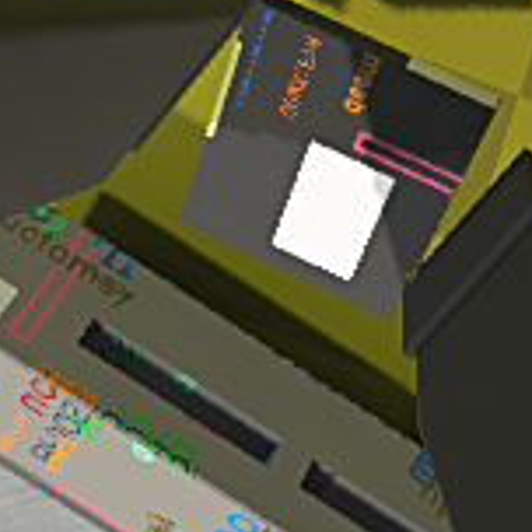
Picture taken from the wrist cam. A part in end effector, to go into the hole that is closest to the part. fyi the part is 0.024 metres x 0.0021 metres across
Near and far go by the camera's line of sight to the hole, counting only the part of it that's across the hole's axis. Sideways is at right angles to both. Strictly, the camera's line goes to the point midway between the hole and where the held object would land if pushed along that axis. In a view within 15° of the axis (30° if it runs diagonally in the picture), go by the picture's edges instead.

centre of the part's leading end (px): [288, 265]
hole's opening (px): [181, 391]
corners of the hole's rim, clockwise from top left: [94, 316], [283, 439], [268, 467], [76, 343]
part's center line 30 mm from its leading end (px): [370, 62]
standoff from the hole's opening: 29.4 mm
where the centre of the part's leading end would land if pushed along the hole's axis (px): [187, 396]
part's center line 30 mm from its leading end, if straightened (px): [421, 92]
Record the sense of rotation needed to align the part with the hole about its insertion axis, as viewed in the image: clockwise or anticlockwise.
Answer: clockwise
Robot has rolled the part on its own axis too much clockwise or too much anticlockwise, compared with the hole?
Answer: anticlockwise
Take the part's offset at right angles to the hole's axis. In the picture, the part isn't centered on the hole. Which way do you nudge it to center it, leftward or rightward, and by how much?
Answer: Leftward, 0.9 mm
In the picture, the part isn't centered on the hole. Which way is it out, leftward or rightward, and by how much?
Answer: Rightward, 0.9 mm
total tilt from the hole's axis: 10.2°
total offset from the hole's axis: 0.9 mm
